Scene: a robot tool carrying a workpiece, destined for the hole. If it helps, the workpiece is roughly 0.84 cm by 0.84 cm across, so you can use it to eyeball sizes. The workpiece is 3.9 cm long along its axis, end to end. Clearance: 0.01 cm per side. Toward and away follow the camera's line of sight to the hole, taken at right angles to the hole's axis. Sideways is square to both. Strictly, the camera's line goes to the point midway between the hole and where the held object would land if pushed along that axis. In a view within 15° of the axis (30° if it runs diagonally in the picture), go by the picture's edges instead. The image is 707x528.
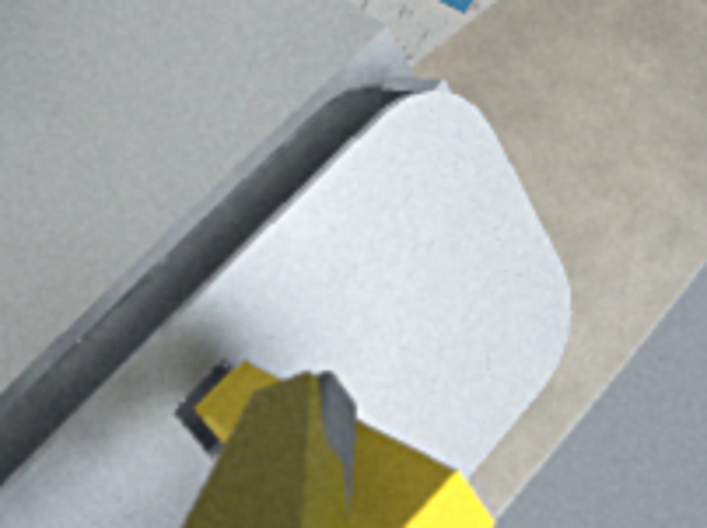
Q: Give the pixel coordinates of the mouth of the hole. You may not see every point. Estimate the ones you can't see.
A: (218, 409)
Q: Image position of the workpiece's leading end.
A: (238, 407)
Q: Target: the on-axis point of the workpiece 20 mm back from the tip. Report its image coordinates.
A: (331, 462)
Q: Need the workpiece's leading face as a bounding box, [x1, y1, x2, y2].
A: [194, 359, 280, 454]
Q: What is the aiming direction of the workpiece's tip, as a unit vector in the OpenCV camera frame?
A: [-0.59, -0.19, 0.78]
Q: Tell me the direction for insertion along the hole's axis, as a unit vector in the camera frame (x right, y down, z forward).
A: [-0.62, -0.17, 0.76]
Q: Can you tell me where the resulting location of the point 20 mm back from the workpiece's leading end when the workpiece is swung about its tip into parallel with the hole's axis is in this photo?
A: (337, 458)
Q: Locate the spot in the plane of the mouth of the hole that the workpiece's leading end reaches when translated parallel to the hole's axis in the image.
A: (224, 400)
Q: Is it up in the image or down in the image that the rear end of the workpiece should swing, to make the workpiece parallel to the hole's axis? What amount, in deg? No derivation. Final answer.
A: 2° up
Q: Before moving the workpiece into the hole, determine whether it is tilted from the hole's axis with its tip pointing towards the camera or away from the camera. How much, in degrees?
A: 1° away
